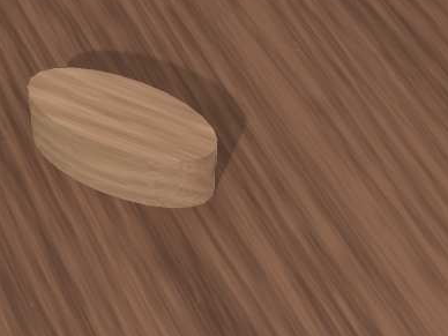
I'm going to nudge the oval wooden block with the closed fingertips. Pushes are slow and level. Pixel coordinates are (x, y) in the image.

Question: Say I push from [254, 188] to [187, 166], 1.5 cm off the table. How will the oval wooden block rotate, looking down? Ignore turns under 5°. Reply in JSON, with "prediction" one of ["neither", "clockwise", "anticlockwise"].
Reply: {"prediction": "neither"}
